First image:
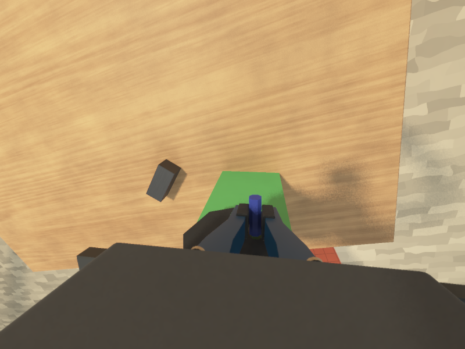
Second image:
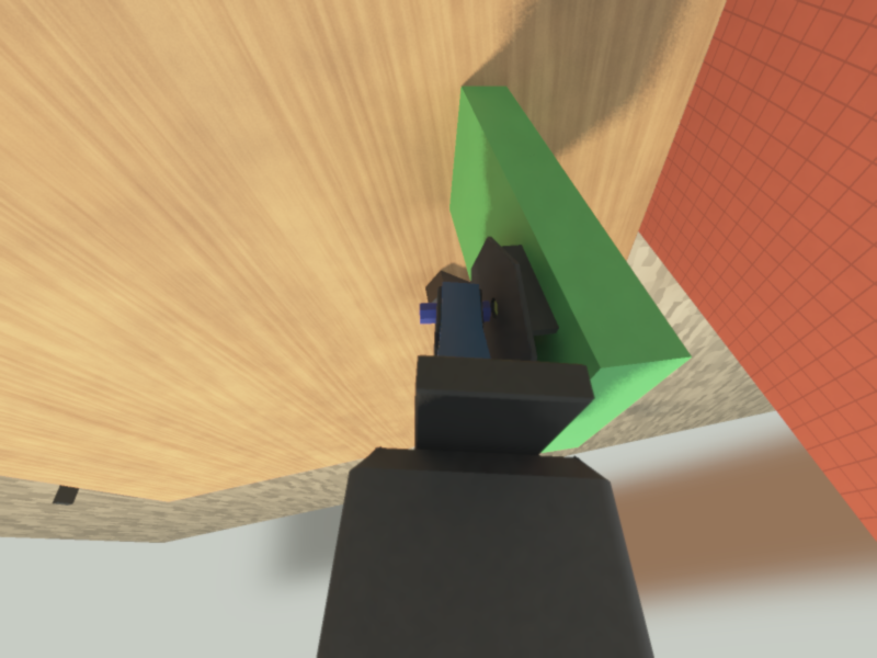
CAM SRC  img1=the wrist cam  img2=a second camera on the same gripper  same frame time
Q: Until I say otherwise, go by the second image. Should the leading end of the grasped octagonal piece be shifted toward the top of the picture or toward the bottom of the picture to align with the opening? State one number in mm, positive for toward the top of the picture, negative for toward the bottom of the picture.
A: +0.9
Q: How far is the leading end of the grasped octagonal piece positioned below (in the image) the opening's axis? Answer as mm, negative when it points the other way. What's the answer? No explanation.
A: +0.9
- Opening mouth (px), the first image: (256, 234)
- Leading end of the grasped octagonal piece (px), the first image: (255, 232)
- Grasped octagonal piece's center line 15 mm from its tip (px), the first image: (255, 212)
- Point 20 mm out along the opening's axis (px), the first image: (256, 210)
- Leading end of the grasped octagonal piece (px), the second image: (488, 310)
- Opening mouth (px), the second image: (493, 308)
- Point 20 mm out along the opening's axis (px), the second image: (442, 312)
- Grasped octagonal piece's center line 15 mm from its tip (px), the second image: (449, 312)
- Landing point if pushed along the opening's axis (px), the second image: (494, 310)
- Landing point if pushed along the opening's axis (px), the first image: (255, 235)
